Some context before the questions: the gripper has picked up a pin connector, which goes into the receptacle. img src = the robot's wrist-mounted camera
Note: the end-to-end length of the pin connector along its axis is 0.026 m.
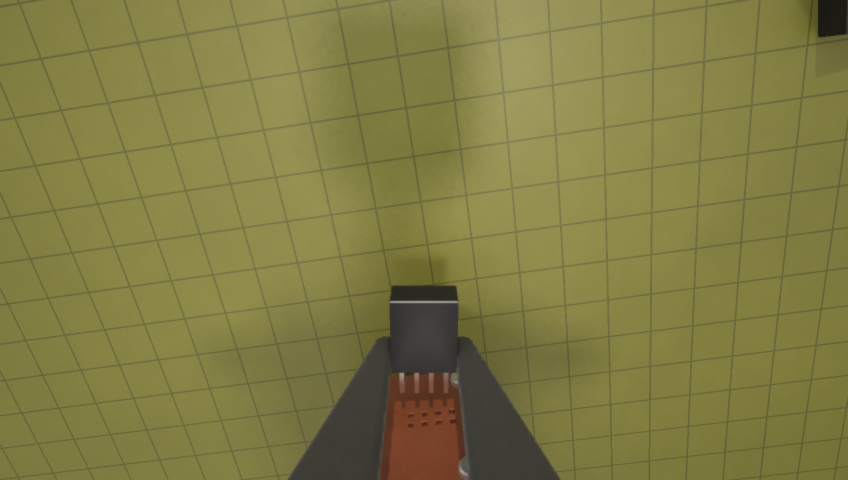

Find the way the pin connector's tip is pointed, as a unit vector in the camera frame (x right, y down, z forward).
[0.00, 0.93, 0.36]
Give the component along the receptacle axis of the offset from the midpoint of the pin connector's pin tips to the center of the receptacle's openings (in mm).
9 mm
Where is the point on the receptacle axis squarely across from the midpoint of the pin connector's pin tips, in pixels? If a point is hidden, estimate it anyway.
(427, 386)
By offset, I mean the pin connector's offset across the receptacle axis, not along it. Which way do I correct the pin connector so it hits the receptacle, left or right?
right
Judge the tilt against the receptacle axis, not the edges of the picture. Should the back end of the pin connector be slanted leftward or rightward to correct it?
It should be slanted leftward.
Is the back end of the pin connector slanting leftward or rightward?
It slants rightward.
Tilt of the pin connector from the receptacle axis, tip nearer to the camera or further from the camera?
further
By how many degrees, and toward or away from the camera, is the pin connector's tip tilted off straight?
3 degrees, away from the camera.
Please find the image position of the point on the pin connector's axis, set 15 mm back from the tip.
(423, 333)
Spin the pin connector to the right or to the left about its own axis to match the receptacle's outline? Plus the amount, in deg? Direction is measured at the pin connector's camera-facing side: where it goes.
0°
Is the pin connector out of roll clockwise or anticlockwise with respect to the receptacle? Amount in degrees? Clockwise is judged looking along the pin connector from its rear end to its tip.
0°
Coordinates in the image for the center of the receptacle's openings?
(431, 417)
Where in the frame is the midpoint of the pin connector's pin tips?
(423, 386)
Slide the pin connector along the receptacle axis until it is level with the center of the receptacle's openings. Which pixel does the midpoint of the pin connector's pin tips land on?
(428, 418)
